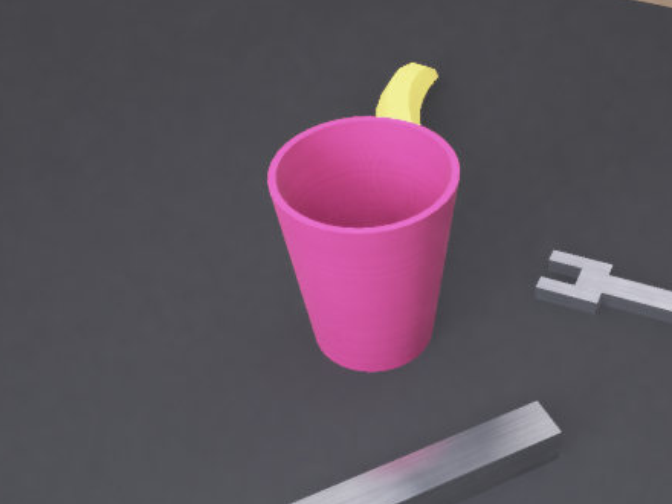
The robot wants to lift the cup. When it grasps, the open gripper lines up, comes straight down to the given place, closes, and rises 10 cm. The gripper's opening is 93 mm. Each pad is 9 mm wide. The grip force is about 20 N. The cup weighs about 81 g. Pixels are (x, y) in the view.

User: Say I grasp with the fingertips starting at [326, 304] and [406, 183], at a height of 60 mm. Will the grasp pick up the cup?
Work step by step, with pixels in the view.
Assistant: Way in: clear.
The fingers overlap it by 41 mm from their tips.
Width at the pads: 86 mm
Once gripped, the pads press on it head-on.
Weight: about 81 g
Center of mass: [369, 258], 1 mm horizontally from the middle of where it's gripped
The pads can hold that.
Answer: Yes.
